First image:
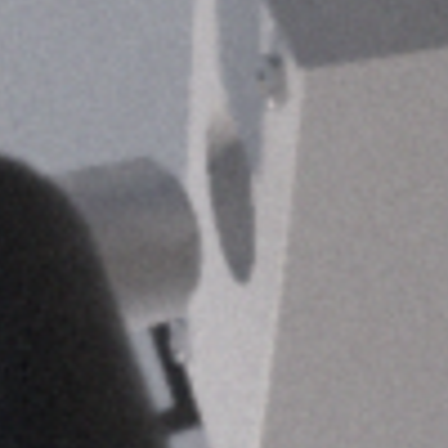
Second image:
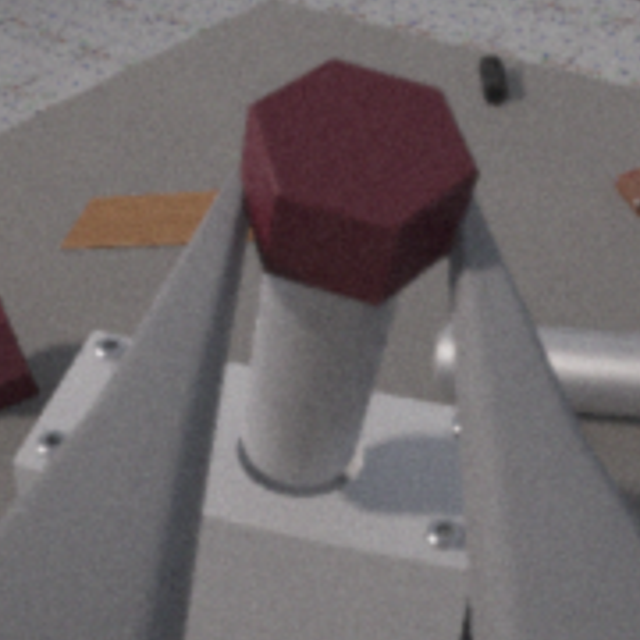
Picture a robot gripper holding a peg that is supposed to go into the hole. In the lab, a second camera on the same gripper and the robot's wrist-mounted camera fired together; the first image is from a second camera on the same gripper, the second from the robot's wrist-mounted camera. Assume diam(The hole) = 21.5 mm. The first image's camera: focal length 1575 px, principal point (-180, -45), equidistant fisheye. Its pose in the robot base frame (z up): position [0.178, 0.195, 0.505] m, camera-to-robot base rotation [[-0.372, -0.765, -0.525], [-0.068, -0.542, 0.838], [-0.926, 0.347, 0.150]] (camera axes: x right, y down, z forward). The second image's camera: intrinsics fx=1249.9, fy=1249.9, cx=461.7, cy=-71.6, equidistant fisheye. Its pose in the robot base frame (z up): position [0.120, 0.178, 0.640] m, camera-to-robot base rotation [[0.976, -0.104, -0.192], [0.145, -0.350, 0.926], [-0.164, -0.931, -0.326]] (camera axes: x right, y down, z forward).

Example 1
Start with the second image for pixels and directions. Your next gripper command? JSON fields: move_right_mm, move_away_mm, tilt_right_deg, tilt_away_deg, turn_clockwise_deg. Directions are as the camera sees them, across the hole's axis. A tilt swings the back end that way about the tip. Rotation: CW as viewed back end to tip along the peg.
{"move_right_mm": 0.4, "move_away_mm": 6.1, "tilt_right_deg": -5, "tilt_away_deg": 14, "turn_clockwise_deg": 0}
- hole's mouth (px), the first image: (229, 194)
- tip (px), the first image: (171, 234)
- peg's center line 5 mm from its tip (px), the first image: (131, 243)
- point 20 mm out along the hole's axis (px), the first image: (61, 219)
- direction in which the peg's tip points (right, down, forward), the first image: [0.96, -0.13, 0.25]
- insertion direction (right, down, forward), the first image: [0.99, -0.13, 0.00]
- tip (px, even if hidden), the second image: (298, 442)
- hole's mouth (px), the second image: (300, 451)
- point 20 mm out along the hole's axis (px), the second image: (304, 366)
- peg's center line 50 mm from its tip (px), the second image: (338, 253)
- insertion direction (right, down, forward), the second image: [-0.11, 0.92, 0.37]
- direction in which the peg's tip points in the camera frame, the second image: [-0.20, 0.80, 0.57]
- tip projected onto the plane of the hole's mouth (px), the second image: (296, 477)
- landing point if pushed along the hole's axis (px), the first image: (244, 223)
